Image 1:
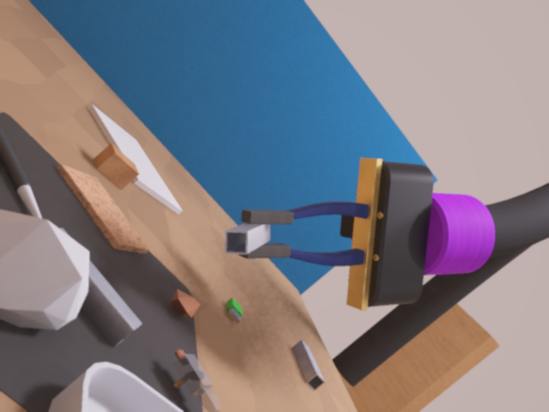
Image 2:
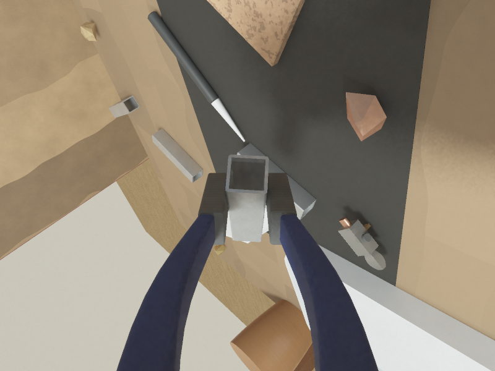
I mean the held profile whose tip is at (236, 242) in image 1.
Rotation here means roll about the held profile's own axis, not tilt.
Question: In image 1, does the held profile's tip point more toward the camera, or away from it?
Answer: Toward
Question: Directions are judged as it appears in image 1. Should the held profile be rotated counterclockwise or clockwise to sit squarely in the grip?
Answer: Clockwise
